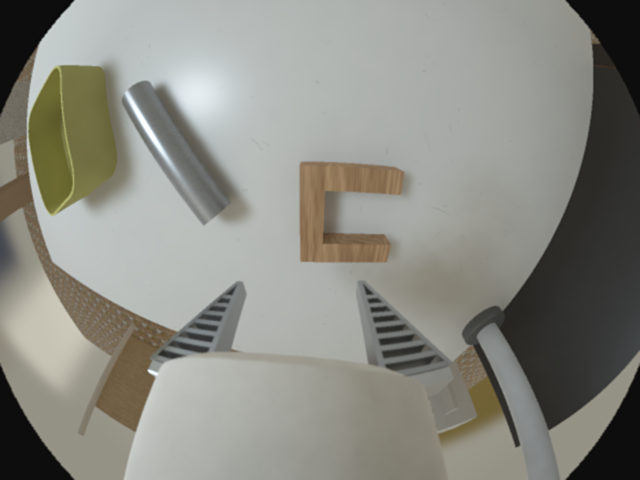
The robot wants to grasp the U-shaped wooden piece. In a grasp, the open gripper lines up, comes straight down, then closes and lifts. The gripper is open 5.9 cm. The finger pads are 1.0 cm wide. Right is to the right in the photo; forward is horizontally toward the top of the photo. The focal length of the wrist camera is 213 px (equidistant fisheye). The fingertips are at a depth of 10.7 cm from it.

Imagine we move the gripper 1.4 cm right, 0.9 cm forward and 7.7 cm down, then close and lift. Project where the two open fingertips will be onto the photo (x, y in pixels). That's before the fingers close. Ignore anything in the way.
(286, 215) and (359, 214)

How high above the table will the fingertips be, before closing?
1.6 cm

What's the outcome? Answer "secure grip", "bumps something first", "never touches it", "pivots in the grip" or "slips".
secure grip

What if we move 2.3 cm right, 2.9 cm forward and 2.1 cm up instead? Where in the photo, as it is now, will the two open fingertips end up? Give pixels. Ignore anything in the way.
(273, 268) and (428, 263)

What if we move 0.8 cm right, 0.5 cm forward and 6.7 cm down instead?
(277, 224) and (353, 223)

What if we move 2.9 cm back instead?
(255, 321) and (351, 321)

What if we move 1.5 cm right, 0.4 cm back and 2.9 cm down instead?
(279, 263) and (371, 261)

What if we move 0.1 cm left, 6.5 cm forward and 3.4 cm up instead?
(168, 186) and (400, 174)

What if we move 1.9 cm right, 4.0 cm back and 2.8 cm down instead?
(290, 303) and (369, 300)

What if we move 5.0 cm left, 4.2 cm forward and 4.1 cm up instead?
(95, 265) and (207, 273)

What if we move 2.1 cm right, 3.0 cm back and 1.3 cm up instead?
(287, 341) and (388, 336)
